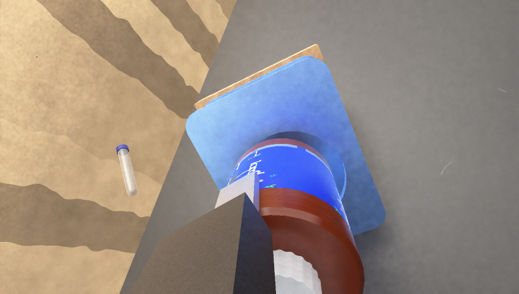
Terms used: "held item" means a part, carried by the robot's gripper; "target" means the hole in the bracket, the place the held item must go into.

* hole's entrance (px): [291, 182]
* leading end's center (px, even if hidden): [282, 185]
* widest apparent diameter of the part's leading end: 94 px
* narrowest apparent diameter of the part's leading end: 84 px
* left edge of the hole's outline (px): [239, 180]
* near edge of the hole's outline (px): [293, 131]
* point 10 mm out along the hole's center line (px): [292, 189]
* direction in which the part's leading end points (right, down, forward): [0.09, -0.32, 0.94]
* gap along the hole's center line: 5.4 mm
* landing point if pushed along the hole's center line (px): [282, 181]
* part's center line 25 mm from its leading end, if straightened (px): [281, 205]
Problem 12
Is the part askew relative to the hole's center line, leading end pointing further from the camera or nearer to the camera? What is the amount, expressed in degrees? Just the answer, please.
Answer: 0°
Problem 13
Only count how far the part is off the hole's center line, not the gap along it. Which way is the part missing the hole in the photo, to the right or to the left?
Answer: It's missing it to the left.
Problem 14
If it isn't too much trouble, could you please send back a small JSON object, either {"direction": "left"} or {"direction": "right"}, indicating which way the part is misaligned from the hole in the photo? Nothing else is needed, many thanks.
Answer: {"direction": "left"}
